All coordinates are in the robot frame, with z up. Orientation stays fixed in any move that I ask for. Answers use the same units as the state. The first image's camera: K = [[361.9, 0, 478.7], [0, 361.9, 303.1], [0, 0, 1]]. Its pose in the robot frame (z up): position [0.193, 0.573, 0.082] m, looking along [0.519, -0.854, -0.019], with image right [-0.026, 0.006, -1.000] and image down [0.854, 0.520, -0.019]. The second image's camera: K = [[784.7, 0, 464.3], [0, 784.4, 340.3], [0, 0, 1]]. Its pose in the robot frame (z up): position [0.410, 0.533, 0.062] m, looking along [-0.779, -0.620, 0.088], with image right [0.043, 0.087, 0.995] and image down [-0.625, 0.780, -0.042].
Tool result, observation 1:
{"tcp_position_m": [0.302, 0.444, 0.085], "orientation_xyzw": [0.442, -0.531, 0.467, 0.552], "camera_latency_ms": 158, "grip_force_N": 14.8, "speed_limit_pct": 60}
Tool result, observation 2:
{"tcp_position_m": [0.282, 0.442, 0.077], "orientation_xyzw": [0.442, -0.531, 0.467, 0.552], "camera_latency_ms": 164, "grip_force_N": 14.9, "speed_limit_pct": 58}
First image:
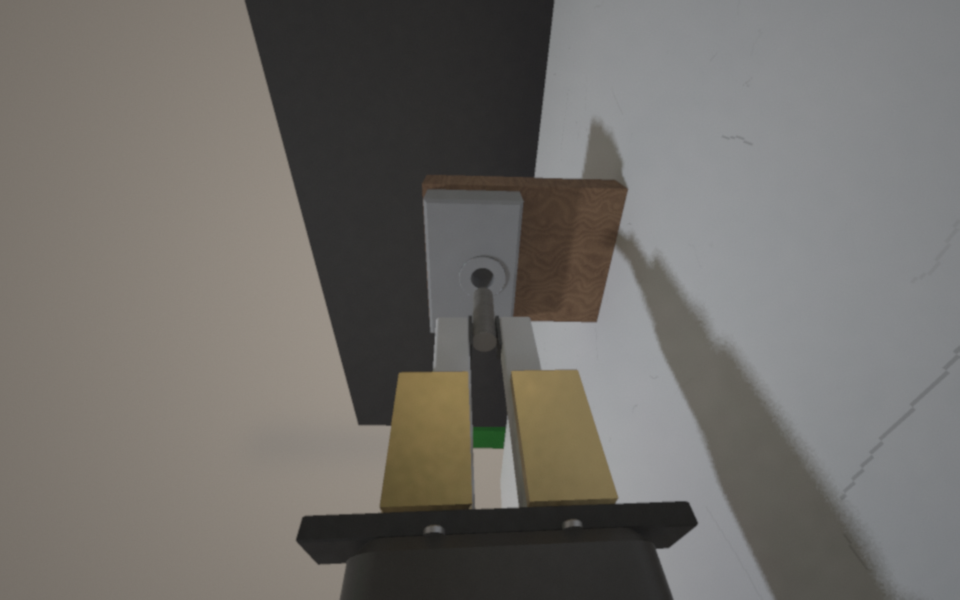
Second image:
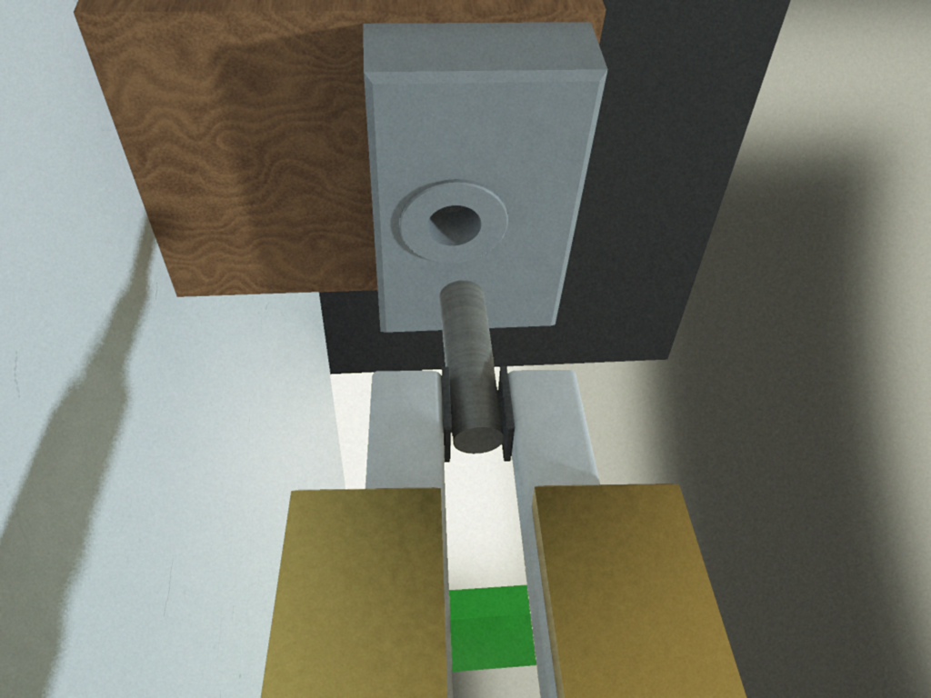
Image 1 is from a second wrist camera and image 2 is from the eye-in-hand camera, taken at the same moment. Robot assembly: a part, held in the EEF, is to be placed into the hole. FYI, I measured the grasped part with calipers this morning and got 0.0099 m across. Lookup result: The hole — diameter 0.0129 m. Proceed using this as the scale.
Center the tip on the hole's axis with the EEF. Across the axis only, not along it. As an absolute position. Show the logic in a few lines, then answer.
Now at [0.282, 0.442, 0.077]
Move by [0.001, 0.000, 0.000]
x: 0.282 + 0.001 = 0.283
y: 0.442 + 0.000 = 0.442
z: 0.077 + 0.000 = 0.077
Answer: [0.283, 0.442, 0.077]
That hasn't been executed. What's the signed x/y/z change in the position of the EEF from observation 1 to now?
[-0.020, -0.002, -0.008]
